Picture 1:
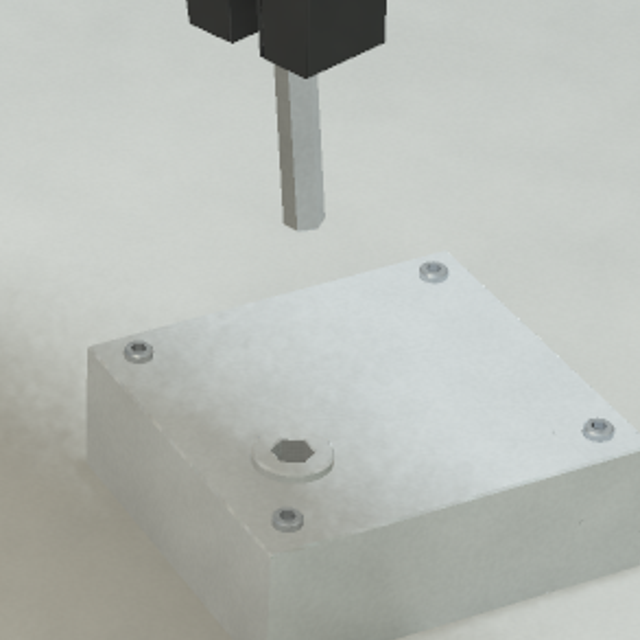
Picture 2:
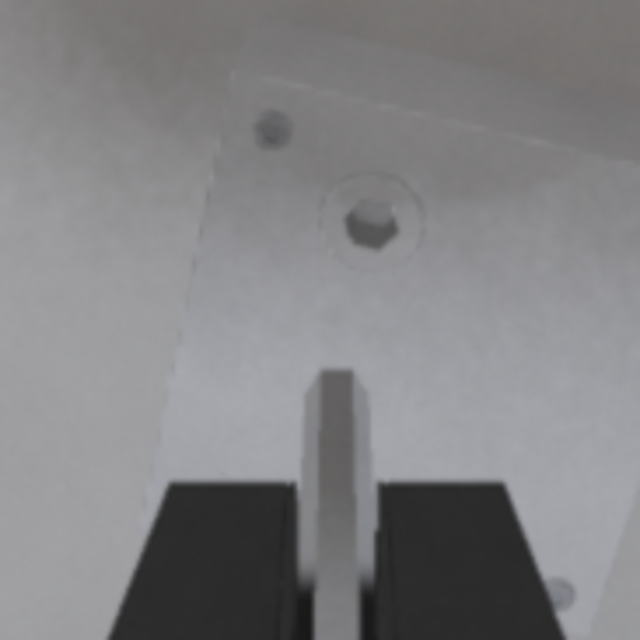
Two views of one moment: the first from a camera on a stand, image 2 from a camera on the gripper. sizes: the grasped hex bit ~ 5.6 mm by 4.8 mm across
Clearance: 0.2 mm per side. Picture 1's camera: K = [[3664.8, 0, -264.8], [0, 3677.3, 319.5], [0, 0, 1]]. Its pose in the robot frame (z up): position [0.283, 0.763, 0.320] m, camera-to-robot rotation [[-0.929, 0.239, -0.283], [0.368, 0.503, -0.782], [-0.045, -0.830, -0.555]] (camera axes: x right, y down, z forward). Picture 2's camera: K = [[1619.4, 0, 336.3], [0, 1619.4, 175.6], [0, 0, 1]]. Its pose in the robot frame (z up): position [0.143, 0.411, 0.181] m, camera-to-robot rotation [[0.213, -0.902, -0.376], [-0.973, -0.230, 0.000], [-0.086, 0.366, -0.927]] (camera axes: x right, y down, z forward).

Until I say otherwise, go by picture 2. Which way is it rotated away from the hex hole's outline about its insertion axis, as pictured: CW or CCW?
CCW

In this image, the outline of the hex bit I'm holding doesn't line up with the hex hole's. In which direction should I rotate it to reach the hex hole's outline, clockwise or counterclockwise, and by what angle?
Clockwise, 12.4°.

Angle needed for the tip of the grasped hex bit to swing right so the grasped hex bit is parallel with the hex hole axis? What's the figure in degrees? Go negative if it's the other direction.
4.5

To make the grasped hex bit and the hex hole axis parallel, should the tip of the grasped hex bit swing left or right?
Right

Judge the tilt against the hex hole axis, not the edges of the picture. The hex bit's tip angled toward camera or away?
away

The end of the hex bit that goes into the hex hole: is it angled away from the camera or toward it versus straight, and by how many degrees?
Away from the camera, 3.2°
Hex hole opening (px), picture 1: (292, 449)
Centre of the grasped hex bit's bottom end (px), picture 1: (304, 223)
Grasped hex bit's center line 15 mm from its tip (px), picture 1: (298, 122)
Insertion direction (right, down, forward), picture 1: [0.04, 0.83, 0.56]
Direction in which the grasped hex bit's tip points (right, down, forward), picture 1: [0.13, 0.85, 0.51]
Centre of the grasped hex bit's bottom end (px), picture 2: (336, 393)
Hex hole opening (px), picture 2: (371, 226)
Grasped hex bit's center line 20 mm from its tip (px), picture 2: (336, 516)
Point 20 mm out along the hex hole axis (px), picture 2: (357, 308)
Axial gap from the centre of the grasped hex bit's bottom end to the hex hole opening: 37.2 mm
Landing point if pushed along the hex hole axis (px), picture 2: (366, 223)
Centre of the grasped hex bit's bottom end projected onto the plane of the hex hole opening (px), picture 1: (293, 452)
